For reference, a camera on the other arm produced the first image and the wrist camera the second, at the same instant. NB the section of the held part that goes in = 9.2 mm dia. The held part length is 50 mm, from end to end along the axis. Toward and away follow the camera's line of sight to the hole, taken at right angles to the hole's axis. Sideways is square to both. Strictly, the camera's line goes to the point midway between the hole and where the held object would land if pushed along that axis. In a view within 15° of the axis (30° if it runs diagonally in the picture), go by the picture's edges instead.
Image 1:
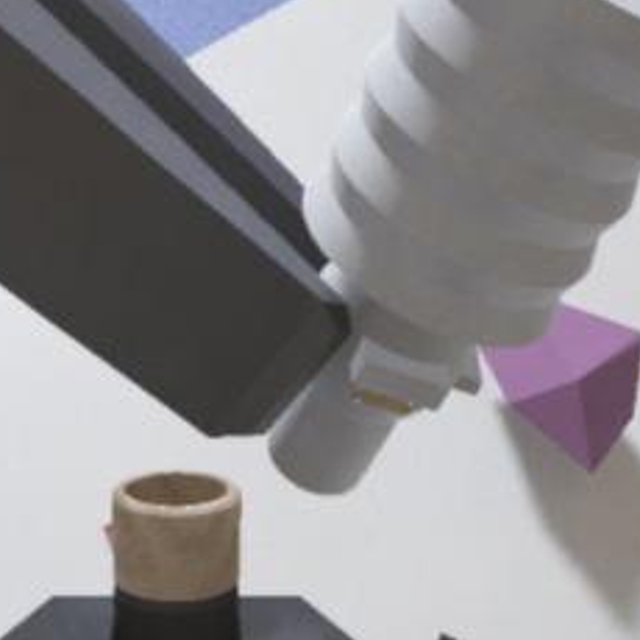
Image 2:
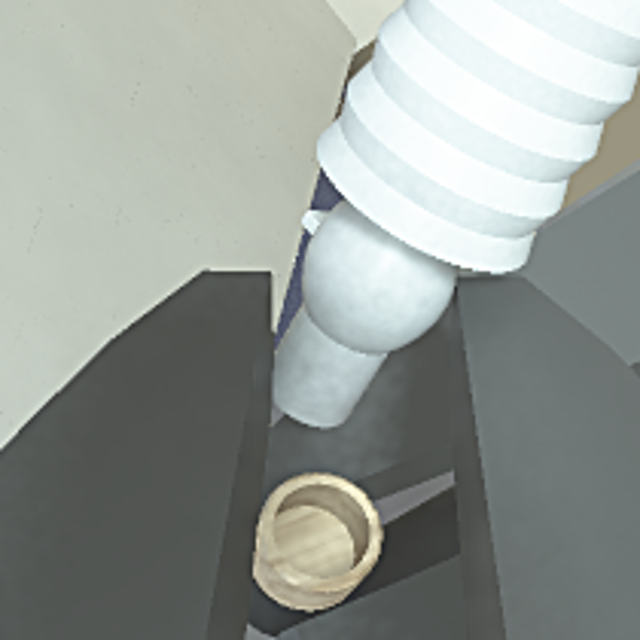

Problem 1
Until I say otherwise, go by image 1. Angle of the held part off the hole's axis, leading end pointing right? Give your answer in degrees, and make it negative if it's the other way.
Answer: -19

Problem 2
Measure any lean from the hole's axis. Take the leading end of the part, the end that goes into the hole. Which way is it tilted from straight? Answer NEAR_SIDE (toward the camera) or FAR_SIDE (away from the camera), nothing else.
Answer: FAR_SIDE

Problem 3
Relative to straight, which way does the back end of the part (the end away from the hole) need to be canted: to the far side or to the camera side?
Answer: Far side

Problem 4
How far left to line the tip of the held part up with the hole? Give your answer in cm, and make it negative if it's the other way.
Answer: 1.2

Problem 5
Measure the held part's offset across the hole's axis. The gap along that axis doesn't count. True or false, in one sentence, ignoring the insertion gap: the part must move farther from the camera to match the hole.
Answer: True, it must move farther from the camera.

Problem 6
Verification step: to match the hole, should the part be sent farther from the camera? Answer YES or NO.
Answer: YES
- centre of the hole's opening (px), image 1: [176, 489]
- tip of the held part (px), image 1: [313, 458]
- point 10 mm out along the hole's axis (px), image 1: [176, 381]
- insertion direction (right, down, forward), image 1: [0.00, 0.92, 0.38]
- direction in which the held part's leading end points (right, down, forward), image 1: [-0.30, 0.59, 0.75]
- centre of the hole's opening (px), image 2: [321, 530]
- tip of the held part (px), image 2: [304, 395]
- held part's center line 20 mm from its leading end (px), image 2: [402, 232]
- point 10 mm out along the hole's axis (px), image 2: [343, 499]
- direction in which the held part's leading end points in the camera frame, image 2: [-0.46, 0.79, 0.41]
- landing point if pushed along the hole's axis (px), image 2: [297, 410]
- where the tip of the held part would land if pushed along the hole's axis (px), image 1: [311, 500]
